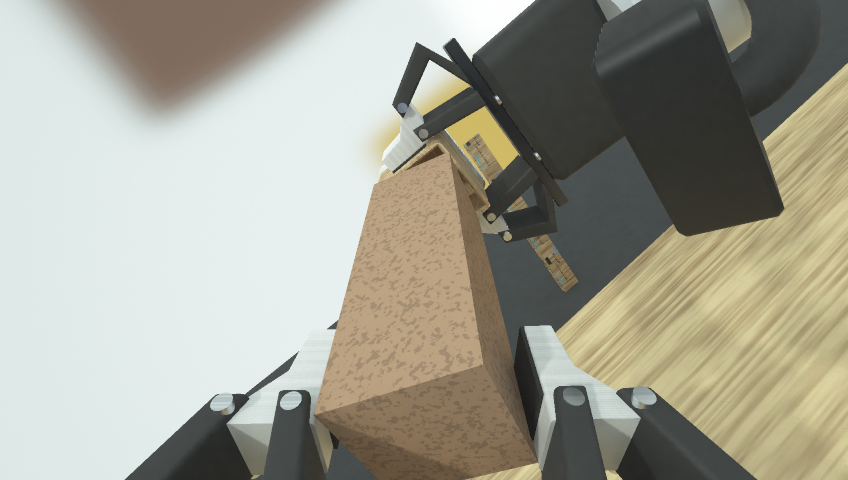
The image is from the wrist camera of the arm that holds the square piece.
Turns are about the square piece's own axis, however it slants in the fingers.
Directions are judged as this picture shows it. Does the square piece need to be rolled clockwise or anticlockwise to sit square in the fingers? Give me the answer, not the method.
clockwise
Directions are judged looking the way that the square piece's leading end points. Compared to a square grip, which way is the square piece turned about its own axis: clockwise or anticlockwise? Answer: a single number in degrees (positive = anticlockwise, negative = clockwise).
23
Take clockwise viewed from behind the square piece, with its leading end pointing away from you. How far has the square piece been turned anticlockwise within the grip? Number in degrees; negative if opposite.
23
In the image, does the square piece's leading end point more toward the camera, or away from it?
away
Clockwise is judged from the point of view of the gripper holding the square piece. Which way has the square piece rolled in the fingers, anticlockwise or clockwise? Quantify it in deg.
23 deg anticlockwise
